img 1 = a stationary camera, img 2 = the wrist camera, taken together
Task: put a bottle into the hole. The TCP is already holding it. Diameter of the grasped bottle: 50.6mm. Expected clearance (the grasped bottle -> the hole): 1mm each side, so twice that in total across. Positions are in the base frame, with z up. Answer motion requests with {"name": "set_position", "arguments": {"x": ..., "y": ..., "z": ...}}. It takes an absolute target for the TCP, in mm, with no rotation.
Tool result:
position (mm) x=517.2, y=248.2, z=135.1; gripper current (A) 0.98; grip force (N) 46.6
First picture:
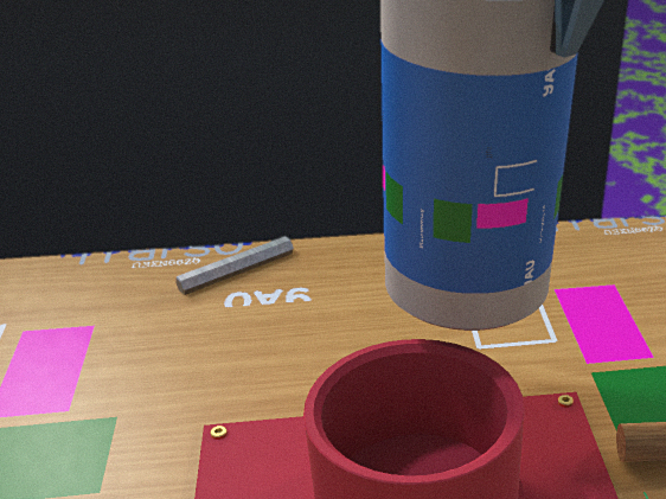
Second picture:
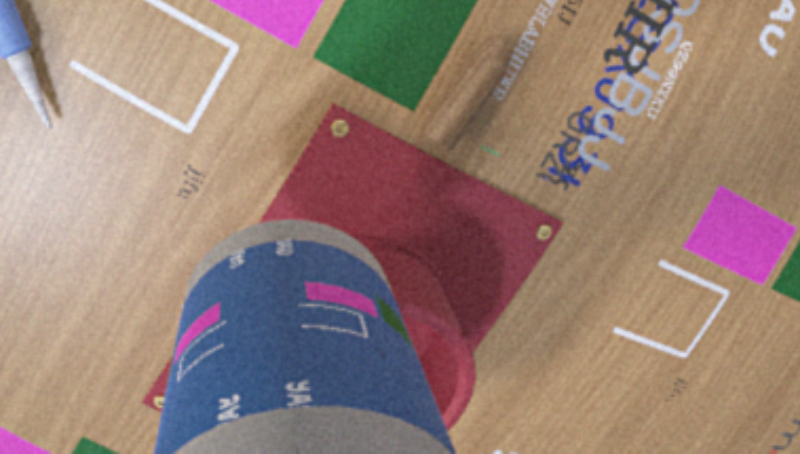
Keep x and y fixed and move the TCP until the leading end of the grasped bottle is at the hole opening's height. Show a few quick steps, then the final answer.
Now at x=517.2, y=248.2, z=135.1
Move by x=0.0, y=0.0, z=-12.6
x: 517.2 + 0.0 = 517.2
y: 248.2 + 0.0 = 248.2
z: 135.1 - 12.6 = 122.5
So: {"name": "set_position", "arguments": {"x": 517.2, "y": 248.2, "z": 122.5}}
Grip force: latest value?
46.6 N
